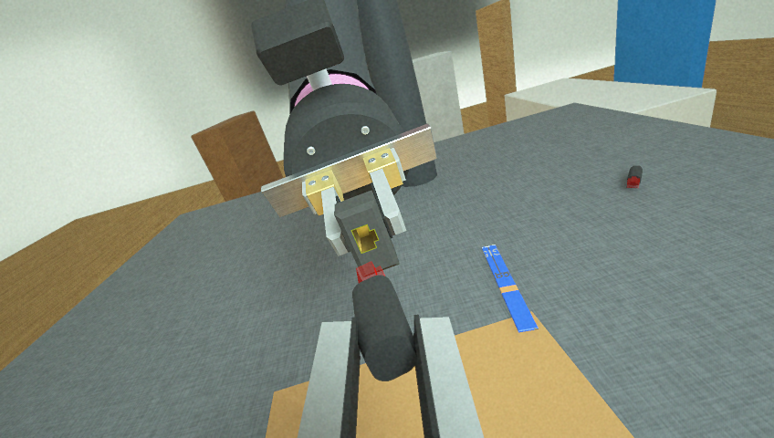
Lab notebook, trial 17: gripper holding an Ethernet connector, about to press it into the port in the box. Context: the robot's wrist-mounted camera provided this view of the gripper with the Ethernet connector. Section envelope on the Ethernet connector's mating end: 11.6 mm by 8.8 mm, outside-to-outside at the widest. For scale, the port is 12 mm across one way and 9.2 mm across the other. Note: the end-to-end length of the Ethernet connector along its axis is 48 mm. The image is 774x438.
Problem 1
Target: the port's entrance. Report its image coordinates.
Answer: (364, 239)
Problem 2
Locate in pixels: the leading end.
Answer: (369, 276)
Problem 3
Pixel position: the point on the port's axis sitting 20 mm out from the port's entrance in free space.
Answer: (367, 261)
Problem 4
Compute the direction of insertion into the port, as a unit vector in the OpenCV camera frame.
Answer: [-0.13, -0.38, 0.92]
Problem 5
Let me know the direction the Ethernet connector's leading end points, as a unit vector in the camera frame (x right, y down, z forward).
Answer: [-0.16, -0.25, 0.96]
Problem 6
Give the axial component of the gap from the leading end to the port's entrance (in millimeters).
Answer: 25 mm
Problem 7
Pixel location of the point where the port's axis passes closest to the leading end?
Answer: (368, 268)
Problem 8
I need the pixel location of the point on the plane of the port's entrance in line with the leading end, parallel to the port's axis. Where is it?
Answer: (365, 246)
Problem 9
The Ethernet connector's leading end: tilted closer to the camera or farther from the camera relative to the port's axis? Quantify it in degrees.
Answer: Farther, 8°
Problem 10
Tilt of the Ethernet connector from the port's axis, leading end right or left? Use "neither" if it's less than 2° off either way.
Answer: Left
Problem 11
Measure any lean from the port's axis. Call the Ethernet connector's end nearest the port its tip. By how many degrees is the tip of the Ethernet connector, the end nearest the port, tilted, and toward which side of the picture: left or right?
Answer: 3° to the left
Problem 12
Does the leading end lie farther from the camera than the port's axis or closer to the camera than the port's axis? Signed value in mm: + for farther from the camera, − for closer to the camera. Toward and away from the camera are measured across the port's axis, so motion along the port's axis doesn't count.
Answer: 4
